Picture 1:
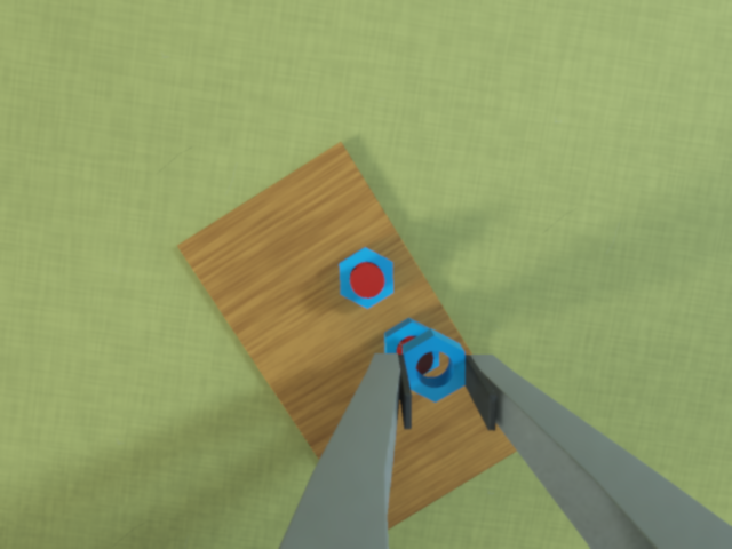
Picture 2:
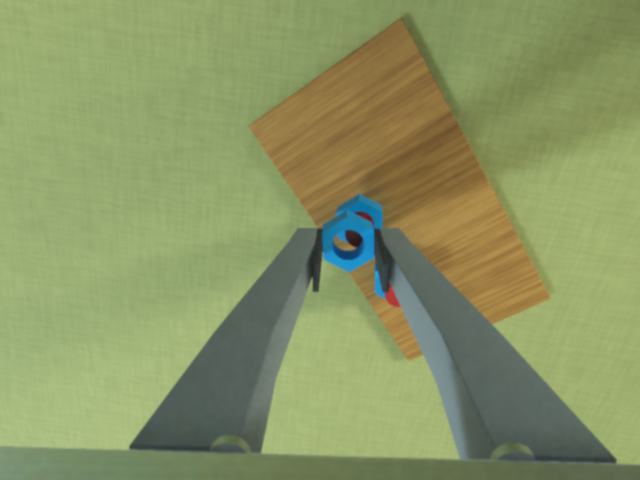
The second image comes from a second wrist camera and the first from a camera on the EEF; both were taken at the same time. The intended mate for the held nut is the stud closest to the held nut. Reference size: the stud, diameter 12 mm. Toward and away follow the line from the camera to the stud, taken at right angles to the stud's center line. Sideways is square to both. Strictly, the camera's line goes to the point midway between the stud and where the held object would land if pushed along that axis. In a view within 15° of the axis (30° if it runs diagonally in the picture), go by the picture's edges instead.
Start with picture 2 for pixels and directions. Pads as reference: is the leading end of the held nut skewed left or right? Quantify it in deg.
0°
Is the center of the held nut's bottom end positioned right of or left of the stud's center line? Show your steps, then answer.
Leading end at (347, 236), stud at (359, 235)
Gap along the axis ≈ 0.9 mm
Pushed straight on, it lands at (347, 235)
Its miss has a component of 11.7 px left
Scale that way ≈ 2.5 px/mm
Offset = 11.7 / 2.5 = 4.7 mm
Final answer: left
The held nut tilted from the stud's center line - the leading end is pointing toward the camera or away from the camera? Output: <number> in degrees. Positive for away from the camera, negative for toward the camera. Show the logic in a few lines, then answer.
If it were straight, the held nut would be seen about 22° from end-on
It's seen about 19° from end-on
Its tail end leans 22 - 19 = 3° toward the camera, so its leading end points away from the camera
Final answer: 3
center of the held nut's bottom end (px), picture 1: (431, 359)
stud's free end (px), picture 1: (417, 359)
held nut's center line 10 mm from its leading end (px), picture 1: (434, 369)
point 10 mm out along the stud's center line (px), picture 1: (421, 368)
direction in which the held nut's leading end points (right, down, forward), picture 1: [0.03, -0.13, 0.99]
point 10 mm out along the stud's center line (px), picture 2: (359, 244)
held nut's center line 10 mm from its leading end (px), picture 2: (348, 245)
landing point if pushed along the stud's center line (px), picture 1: (430, 359)
